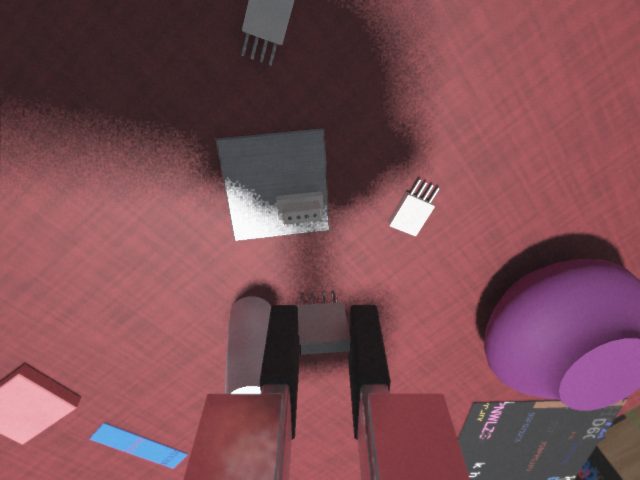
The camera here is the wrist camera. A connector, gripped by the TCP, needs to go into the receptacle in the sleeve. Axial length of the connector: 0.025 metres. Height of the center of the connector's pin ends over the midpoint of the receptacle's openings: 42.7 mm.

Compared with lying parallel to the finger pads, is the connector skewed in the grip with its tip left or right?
left
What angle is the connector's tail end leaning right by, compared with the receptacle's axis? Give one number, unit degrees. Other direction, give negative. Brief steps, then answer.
Tip at (317, 292)
20 mm back along its center line: (323, 335)
If it were straight, that would be at (326, 332)
The difference has a component of 3.2 px left
At about 3.31 px/mm, that's 3.2 / 3.31 = 1.0 mm
Its tail end leans asin(1.0 / 20) = 3° that way, so its tip points right
=> -3
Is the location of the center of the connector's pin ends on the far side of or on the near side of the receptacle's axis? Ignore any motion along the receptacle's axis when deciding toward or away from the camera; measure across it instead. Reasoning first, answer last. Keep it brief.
Tip at (317, 292), receptacle at (302, 217)
Gap along the axis ≈ 42.7 mm
Pushed straight in, it lands at (305, 233)
Its miss has a component of 16.9 px to the far side
Scale that way ≈ 2.08 px/mm
Offset = 16.9 / 2.08 = 8.1 mm
=> far side
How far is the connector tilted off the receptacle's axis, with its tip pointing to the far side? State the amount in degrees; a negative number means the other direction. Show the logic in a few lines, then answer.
Tip at (317, 292)
20 mm back along its center line: (323, 335)
If it were straight, that would be at (326, 332)
The difference has a component of 2.6 px to the far side
At about 2.49 px/mm, that's 2.6 / 2.49 = 1.0 mm
Its tail end leans asin(1.0 / 20) = 3° that way, so its tip points to the near side
=> -3
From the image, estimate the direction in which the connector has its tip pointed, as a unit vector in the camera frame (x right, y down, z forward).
[-0.09, -0.54, 0.84]
